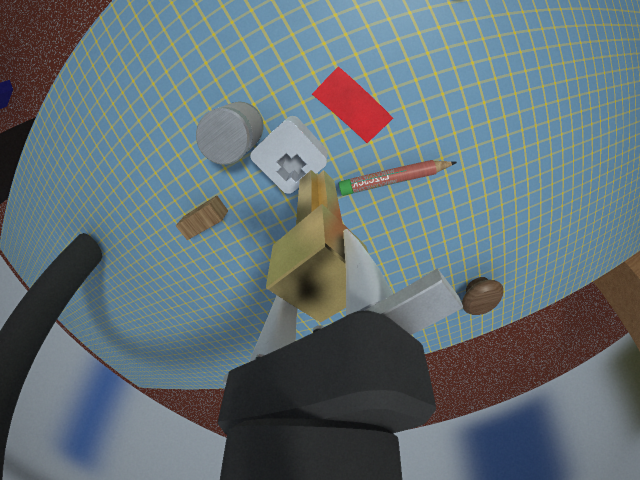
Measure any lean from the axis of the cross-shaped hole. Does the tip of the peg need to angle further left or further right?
Further right
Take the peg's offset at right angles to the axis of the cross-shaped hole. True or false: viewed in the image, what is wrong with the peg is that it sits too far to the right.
True
